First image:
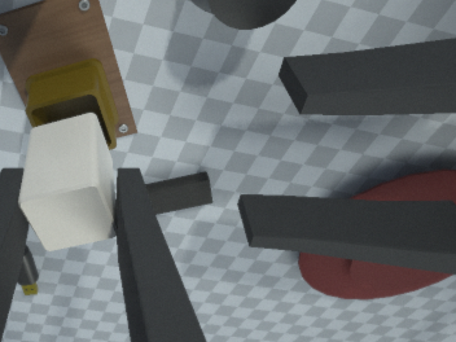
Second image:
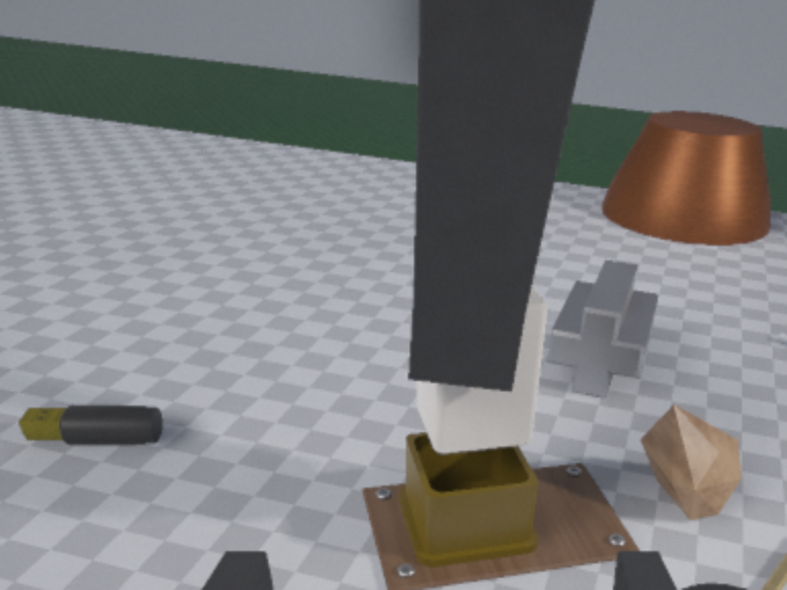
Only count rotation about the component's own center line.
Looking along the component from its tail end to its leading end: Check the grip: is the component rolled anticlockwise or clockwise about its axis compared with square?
Anticlockwise
